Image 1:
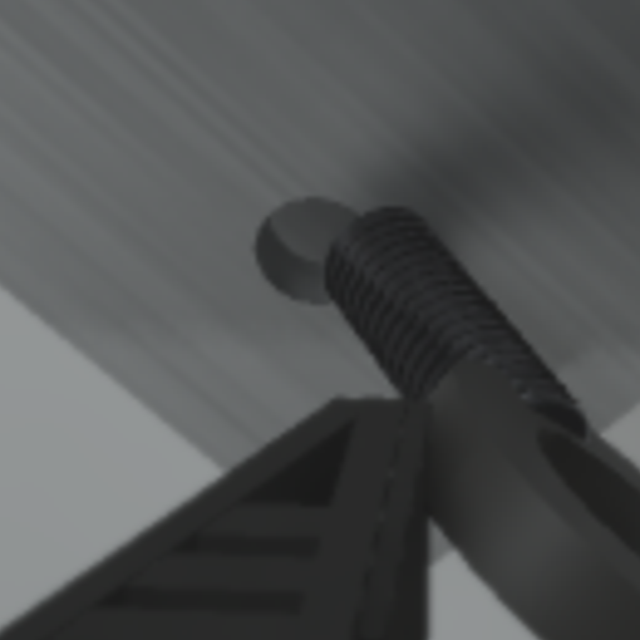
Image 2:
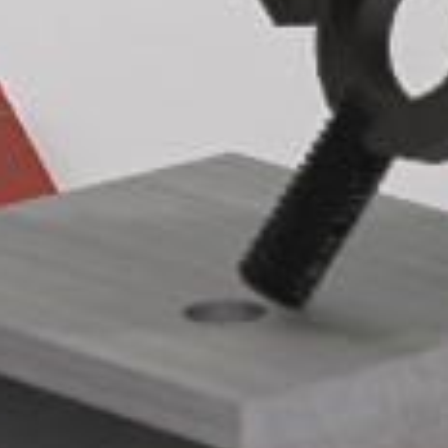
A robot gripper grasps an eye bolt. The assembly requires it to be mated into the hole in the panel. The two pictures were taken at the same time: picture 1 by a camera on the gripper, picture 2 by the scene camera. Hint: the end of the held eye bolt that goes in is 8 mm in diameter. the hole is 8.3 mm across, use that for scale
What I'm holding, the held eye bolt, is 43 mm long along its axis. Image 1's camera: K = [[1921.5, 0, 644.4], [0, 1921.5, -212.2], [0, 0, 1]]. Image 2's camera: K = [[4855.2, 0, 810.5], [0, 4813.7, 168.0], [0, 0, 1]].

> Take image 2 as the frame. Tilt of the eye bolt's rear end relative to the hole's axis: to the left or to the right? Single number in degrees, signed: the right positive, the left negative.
31
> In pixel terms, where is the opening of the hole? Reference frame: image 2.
(225, 312)
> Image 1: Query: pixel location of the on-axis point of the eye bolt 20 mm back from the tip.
(516, 437)
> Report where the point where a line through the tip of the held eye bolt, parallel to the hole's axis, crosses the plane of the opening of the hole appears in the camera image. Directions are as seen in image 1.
(380, 239)
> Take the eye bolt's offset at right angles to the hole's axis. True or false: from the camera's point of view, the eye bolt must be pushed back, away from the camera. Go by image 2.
False
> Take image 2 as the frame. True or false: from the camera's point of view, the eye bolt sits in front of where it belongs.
False
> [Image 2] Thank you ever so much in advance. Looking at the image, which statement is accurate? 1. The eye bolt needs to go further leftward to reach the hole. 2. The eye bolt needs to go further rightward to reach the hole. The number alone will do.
1
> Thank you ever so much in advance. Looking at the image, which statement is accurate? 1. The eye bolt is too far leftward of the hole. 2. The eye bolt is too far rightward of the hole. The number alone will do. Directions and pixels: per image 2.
2
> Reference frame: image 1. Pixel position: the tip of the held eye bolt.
(376, 256)
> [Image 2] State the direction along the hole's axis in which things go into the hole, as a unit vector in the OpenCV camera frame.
[0.00, 0.96, 0.26]
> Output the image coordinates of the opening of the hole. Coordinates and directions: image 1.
(316, 251)
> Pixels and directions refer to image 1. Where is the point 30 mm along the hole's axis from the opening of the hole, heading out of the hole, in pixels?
(218, 571)
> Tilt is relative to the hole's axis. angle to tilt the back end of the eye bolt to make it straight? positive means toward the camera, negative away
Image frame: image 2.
-6°
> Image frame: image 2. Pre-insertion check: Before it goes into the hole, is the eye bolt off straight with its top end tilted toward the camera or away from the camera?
Its top end is tilted 6° toward the camera.
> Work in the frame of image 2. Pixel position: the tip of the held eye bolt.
(270, 288)
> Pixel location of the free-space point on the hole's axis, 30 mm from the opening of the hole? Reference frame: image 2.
(215, 12)
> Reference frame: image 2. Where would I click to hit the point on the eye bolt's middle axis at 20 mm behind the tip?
(373, 120)
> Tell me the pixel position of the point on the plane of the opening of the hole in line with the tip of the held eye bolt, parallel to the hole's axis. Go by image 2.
(270, 308)
